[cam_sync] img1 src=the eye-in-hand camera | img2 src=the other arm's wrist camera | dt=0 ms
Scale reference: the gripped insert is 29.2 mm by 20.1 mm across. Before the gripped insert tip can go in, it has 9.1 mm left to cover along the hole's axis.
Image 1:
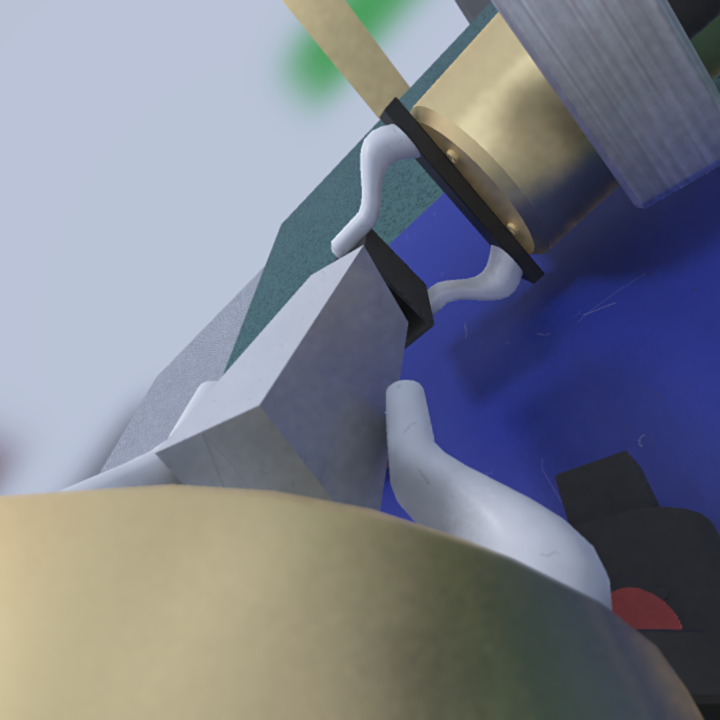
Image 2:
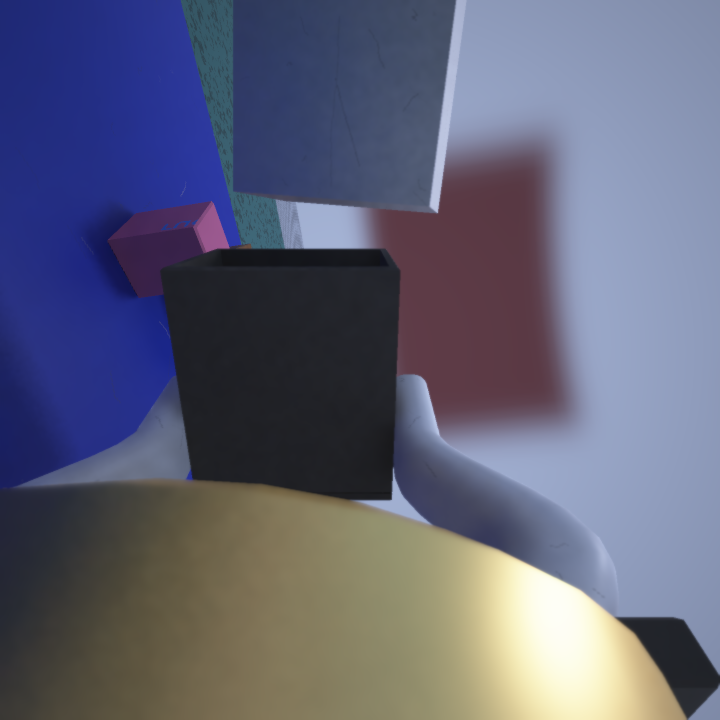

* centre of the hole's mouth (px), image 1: [371, 315]
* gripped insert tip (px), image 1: [360, 299]
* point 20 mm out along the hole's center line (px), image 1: [369, 341]
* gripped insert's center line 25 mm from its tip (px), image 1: [345, 330]
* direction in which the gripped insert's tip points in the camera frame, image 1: [0.17, -0.46, 0.87]
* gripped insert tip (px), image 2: [344, 203]
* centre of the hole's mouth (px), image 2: [292, 256]
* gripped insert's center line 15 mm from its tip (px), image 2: [352, 100]
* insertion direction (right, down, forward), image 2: [0.00, 0.94, 0.34]
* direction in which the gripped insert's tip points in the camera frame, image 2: [-0.08, 0.95, 0.29]
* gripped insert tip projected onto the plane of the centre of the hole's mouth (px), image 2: [345, 259]
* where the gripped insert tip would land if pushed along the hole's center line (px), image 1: [361, 289]
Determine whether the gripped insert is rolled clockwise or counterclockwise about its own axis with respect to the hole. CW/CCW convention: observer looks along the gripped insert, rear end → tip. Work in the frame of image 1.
clockwise
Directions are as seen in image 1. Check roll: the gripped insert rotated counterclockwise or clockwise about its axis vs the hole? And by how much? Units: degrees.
14° clockwise
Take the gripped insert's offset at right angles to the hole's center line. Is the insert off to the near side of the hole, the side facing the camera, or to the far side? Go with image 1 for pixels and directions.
near
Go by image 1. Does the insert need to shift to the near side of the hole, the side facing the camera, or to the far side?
far
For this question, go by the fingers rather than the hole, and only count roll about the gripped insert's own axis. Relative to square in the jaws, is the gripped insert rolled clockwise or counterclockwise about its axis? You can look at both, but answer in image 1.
counterclockwise
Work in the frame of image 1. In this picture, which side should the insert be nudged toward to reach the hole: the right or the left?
It should be nudged toward the right.
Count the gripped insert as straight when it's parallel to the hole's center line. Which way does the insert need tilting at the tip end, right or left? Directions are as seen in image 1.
Left
